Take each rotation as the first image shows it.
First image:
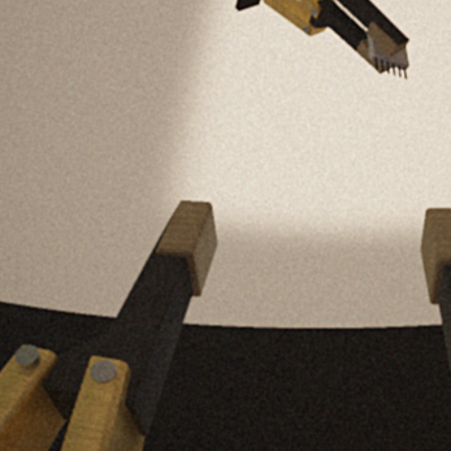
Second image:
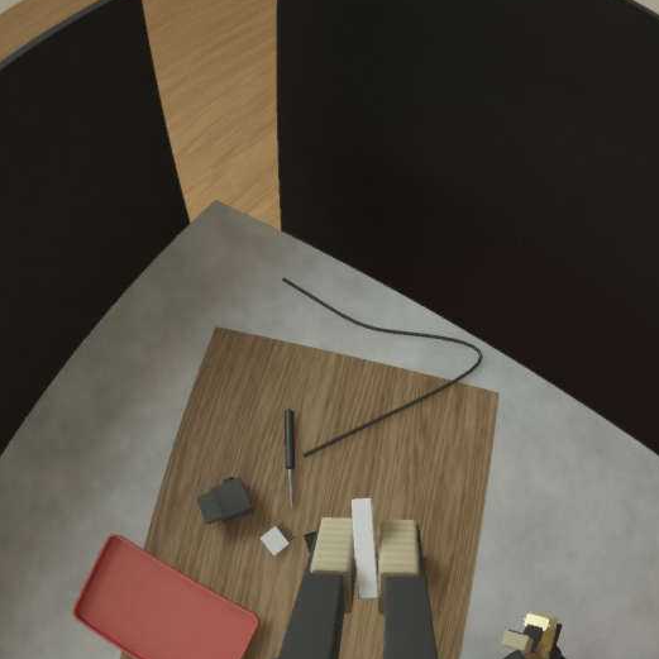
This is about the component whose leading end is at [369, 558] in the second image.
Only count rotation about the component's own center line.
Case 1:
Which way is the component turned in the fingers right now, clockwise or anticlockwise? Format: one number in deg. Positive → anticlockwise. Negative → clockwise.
-5.6
